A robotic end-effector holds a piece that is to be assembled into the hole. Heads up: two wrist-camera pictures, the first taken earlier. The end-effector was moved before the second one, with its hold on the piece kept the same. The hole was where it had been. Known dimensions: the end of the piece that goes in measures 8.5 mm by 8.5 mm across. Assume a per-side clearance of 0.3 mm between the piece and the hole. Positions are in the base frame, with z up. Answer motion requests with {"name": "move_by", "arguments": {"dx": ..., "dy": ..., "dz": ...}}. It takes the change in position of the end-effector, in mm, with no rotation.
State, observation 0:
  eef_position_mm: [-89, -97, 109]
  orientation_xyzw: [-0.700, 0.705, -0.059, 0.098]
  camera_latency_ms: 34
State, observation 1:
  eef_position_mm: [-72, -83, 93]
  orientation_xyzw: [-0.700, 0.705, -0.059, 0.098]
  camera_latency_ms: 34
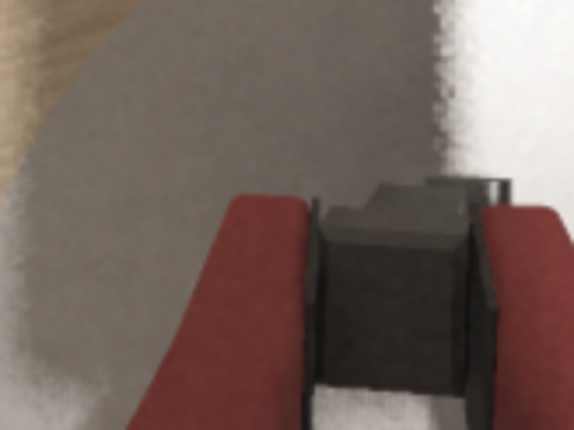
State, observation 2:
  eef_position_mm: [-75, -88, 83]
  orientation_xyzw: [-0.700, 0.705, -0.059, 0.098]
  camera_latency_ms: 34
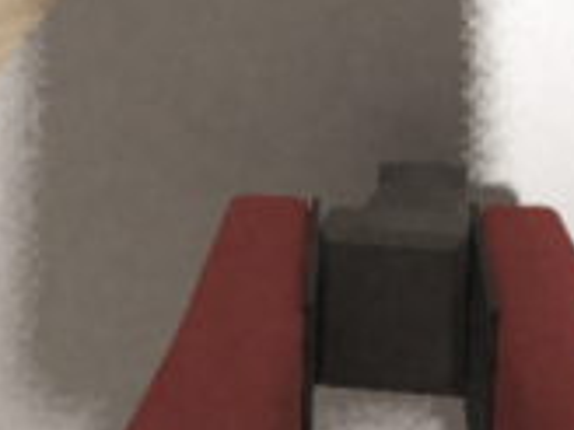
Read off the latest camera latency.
34 ms
